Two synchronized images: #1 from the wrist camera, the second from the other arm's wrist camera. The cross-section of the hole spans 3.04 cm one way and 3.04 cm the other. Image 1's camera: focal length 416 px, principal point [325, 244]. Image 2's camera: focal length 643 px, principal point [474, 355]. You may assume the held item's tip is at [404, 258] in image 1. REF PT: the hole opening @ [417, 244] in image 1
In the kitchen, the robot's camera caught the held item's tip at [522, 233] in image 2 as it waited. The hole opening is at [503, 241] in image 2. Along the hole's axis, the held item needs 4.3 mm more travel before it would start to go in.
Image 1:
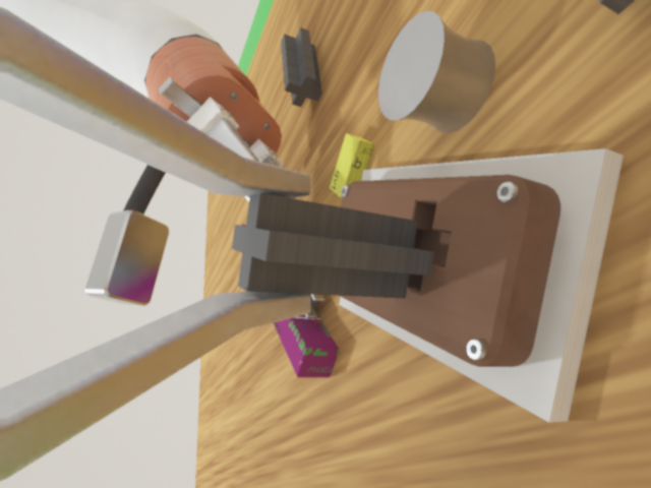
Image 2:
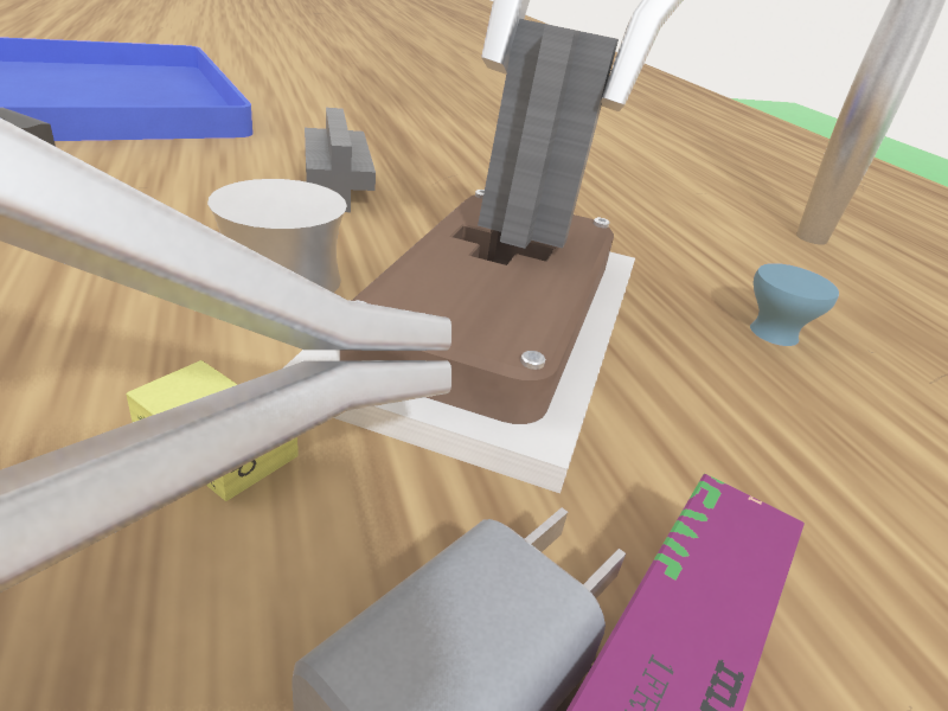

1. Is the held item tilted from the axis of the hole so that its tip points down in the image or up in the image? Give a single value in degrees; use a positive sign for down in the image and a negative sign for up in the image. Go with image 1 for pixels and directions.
-2

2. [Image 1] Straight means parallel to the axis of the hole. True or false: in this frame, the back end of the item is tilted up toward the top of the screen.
False

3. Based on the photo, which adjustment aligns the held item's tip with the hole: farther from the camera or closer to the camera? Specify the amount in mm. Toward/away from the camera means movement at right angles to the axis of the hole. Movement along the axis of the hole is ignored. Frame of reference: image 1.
closer, 1 mm

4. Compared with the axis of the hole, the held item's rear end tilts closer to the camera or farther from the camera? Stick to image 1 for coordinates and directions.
closer

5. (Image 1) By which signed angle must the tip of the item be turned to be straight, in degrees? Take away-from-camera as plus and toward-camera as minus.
-6°

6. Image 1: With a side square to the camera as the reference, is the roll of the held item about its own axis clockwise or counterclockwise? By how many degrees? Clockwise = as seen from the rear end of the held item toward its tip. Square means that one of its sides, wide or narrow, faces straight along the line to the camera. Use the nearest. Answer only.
clockwise, 3 degrees

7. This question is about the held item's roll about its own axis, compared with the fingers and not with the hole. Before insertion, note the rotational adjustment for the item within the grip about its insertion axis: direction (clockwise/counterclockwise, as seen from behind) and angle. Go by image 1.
Counterclockwise, 6°

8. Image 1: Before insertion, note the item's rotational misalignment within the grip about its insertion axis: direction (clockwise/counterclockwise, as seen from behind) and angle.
Clockwise, 6°

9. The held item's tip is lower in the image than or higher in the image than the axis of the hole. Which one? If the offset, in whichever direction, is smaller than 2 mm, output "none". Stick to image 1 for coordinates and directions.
lower

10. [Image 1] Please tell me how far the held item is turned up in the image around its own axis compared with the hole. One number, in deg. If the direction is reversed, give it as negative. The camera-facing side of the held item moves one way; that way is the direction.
+2
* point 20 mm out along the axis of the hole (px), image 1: [368, 235]
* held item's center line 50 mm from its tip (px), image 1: [271, 243]
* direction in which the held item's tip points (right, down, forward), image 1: [0.85, 0.10, 0.52]
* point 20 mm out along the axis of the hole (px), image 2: [513, 179]
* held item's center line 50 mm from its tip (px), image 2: [561, 56]
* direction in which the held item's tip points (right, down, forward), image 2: [-0.18, 0.87, 0.47]
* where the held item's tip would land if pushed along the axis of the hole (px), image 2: [519, 246]
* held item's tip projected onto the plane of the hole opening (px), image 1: [414, 259]

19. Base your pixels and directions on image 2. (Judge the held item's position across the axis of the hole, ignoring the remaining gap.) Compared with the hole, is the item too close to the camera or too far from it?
Too close

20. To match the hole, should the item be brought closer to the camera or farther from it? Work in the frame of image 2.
Farther

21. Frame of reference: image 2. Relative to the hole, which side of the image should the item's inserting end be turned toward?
Right

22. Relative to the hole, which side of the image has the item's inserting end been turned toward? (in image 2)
Left
